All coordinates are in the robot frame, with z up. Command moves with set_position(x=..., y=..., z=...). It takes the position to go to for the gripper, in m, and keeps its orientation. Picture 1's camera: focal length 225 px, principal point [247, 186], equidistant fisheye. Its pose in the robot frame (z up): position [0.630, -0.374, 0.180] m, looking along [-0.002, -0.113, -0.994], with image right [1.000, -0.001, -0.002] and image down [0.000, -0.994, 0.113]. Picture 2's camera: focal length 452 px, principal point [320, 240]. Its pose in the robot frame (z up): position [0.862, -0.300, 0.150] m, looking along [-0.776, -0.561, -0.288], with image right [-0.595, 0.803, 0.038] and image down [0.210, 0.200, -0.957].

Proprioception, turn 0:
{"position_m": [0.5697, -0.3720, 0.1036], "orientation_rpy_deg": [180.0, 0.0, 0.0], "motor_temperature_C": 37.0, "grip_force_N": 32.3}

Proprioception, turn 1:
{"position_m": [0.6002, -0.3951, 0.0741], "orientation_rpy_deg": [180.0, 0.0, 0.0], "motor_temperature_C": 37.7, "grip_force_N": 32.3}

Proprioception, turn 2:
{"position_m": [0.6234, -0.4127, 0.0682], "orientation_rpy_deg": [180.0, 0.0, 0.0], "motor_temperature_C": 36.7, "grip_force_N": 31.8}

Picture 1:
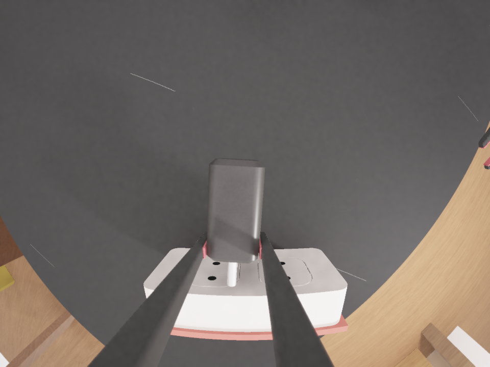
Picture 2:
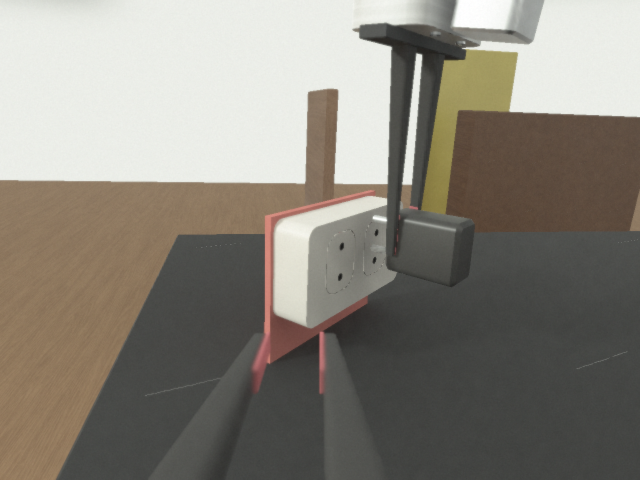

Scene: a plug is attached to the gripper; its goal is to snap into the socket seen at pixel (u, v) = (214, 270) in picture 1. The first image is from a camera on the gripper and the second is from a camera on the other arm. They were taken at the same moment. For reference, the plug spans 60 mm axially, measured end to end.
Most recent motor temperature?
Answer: 36.7 C
